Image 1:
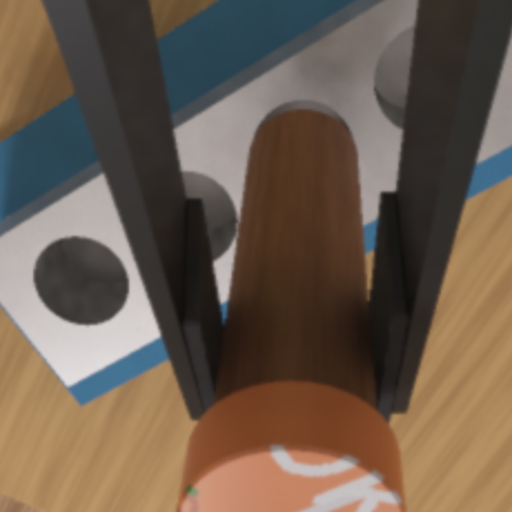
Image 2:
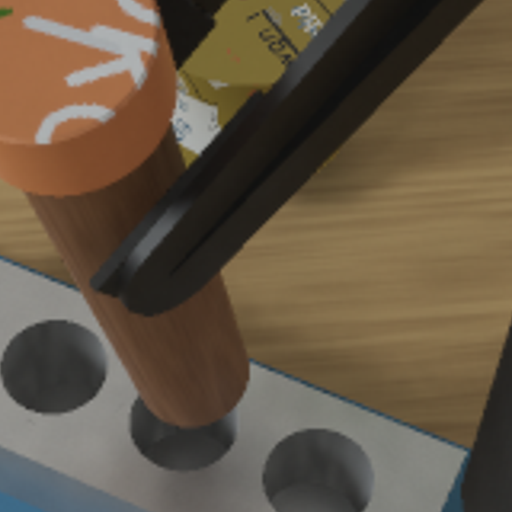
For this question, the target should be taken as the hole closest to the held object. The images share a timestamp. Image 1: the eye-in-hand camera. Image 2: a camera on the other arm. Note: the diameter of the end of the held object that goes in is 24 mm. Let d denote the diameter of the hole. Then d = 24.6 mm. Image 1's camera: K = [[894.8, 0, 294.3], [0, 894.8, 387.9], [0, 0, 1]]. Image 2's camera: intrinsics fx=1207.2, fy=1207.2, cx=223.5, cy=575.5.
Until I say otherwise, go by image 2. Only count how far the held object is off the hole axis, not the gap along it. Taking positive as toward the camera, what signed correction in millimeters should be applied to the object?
+1.4 mm

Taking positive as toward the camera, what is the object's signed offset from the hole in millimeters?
-1.4 mm

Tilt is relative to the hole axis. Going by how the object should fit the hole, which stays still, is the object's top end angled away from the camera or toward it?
The top end is angled 6 degrees toward the camera.

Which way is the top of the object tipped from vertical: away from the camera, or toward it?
toward

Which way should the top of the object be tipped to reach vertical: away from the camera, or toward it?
away

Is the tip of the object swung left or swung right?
It's swung right.

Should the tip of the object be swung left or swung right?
It should be swung left.

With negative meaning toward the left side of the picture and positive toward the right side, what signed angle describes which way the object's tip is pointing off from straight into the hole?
+9°

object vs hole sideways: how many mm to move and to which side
2.9 mm, left

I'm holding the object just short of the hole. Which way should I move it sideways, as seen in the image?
Left.
